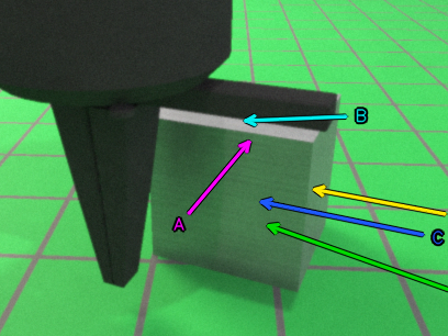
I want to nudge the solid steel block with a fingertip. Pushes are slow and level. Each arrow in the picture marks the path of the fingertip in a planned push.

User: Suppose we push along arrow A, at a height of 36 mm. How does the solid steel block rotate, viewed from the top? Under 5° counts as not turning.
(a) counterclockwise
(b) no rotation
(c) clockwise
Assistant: b
